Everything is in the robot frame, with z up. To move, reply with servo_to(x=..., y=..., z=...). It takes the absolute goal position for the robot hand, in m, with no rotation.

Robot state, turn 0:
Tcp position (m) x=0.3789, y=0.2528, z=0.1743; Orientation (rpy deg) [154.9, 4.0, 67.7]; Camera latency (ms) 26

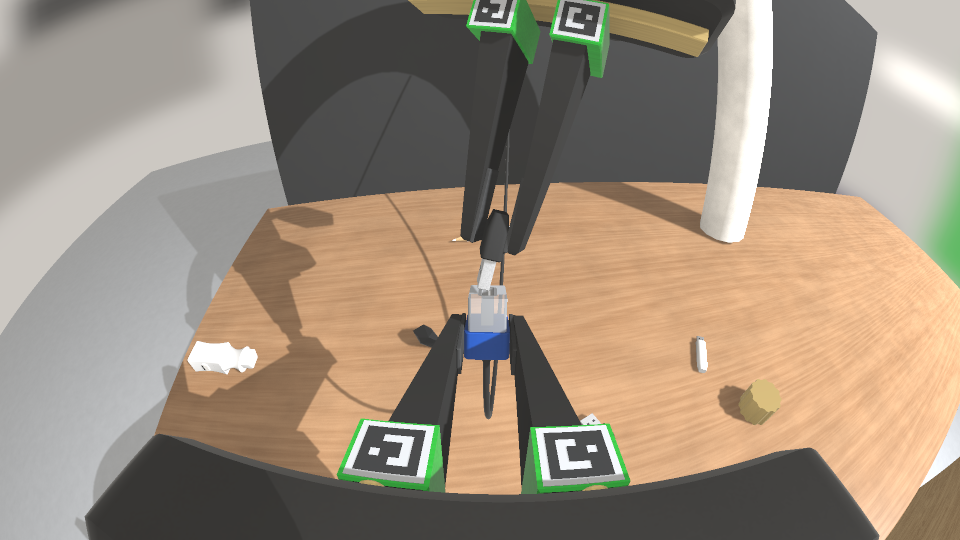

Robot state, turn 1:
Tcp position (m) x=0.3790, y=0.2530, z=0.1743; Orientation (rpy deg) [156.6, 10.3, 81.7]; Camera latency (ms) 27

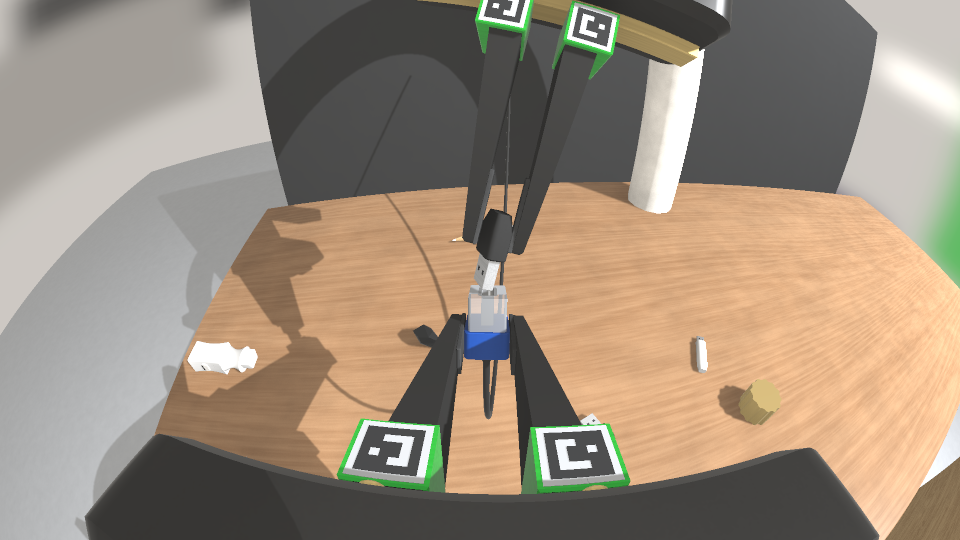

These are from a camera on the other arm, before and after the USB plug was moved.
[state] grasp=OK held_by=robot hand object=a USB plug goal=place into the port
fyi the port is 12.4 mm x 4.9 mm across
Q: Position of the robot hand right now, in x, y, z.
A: x=0.3790, y=0.2530, z=0.1743
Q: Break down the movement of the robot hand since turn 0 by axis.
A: x=0.0001, y=0.0002, z=0.0000
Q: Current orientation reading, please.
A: [156.6, 10.3, 81.7]
